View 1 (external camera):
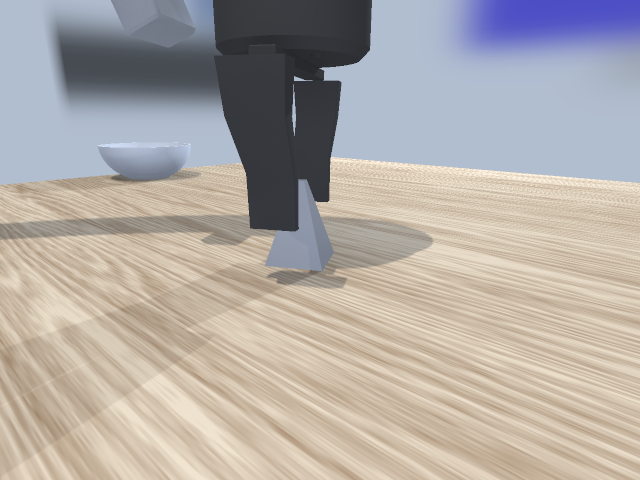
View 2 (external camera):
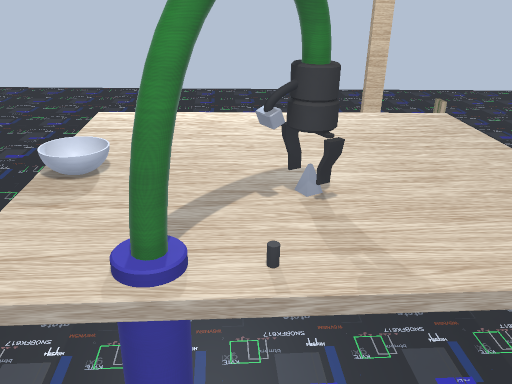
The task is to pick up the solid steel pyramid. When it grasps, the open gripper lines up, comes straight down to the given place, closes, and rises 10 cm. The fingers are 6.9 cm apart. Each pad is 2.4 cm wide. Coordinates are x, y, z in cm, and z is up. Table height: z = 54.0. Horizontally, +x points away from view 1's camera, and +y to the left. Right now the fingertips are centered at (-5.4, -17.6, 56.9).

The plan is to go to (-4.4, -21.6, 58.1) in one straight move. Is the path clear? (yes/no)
yes
